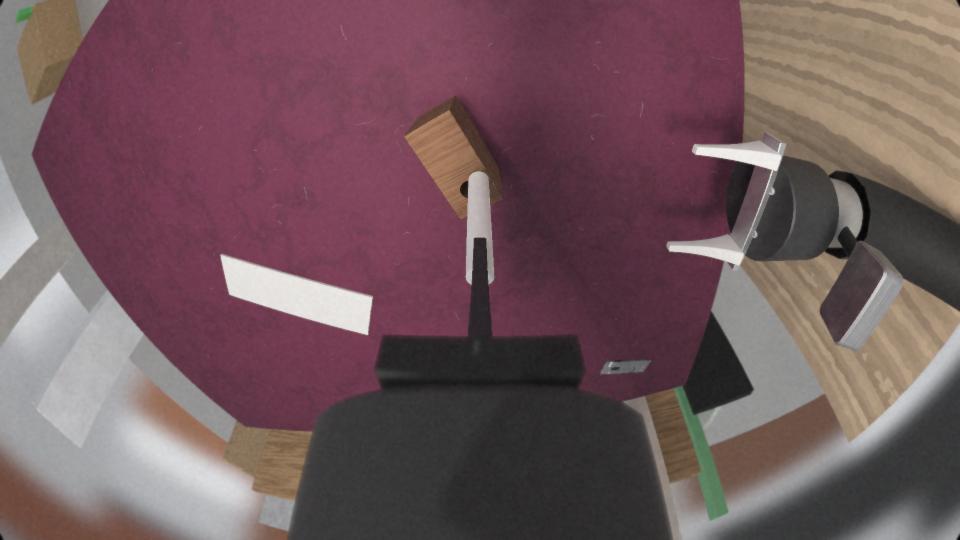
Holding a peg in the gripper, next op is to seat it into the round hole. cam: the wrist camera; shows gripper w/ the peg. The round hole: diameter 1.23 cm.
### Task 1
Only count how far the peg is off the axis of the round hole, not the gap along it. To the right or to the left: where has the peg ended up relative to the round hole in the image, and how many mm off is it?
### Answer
To the right, 5.1 mm
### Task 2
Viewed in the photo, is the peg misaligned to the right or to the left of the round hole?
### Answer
Right
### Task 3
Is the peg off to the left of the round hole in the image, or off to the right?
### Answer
It's off to the right.
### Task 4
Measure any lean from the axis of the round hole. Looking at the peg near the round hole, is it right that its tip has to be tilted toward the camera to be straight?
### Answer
No
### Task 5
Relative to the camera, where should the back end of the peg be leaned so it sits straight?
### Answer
Toward the camera
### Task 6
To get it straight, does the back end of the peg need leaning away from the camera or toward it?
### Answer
Toward the camera
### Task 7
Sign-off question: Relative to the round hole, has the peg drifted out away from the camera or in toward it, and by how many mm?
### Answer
In toward the camera, 9.6 mm
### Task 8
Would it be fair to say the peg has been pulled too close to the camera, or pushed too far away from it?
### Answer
pulled
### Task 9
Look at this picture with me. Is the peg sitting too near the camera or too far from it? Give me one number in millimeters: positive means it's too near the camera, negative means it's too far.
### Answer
+9.6 mm
